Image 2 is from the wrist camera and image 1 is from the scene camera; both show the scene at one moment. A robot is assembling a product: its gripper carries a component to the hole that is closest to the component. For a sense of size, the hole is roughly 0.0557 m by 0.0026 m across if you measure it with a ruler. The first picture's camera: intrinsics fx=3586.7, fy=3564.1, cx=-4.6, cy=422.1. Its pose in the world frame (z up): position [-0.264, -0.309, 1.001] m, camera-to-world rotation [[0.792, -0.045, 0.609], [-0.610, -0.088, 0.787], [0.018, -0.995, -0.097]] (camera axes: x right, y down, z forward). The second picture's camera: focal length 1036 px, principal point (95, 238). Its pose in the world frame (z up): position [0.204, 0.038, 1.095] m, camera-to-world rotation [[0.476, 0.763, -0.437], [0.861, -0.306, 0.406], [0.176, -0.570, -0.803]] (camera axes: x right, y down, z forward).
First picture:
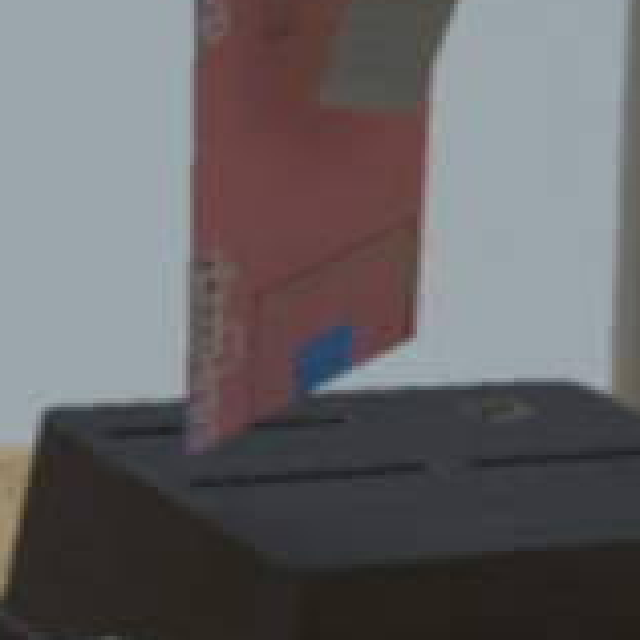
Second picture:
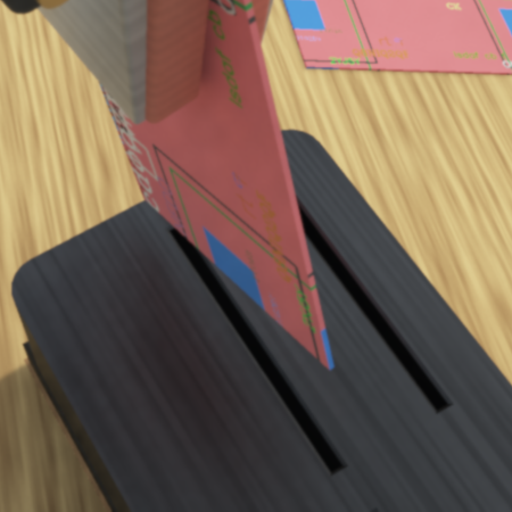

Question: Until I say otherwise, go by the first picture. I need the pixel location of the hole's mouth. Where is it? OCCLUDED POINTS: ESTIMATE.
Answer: (314, 474)

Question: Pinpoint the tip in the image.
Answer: (303, 394)

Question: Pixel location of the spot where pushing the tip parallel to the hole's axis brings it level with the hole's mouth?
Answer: (283, 477)

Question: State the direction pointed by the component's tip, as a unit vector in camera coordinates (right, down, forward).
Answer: [0.01, 0.84, 0.54]

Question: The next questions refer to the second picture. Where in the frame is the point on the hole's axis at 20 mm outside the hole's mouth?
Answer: (257, 295)

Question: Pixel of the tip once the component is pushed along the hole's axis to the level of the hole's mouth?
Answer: (226, 309)

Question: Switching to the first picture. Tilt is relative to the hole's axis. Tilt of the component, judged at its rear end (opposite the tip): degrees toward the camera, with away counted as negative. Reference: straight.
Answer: 16°

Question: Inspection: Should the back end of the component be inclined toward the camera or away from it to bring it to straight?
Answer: The back end should be inclined 16° away from the camera.

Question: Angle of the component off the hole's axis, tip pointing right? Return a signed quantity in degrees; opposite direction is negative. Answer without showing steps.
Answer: 9

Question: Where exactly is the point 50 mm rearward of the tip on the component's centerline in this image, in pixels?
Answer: (314, 131)

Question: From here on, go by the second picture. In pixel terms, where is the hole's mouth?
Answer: (250, 339)

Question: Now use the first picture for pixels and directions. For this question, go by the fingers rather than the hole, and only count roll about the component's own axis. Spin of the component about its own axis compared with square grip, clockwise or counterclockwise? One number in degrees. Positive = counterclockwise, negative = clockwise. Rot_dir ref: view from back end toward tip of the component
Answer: 0

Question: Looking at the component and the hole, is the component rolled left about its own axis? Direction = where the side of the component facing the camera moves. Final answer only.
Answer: no

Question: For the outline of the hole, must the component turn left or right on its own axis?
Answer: left

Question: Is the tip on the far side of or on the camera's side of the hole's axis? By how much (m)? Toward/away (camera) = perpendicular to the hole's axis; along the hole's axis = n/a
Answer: camera's side, 0.0057 m

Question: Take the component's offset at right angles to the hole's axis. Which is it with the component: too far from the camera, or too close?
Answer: Too close to the camera, 5.7 mm.

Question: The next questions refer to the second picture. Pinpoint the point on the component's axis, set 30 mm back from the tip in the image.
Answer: (191, 158)

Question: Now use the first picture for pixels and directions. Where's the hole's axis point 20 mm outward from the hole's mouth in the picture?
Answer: (341, 364)

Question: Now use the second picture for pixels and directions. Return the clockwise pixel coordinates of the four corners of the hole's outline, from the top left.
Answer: (168, 229), (180, 223), (343, 464), (331, 472)

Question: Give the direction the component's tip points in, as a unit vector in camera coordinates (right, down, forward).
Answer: [0.29, 0.63, 0.72]

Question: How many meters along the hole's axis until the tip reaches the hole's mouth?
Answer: 0.0151 m

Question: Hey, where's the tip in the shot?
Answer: (229, 274)

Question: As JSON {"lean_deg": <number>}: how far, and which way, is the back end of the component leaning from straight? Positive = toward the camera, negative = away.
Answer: {"lean_deg": -11}

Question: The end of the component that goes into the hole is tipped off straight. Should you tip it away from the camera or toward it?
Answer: away

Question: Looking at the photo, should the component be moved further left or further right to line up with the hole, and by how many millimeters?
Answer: Further right, 5.1 mm
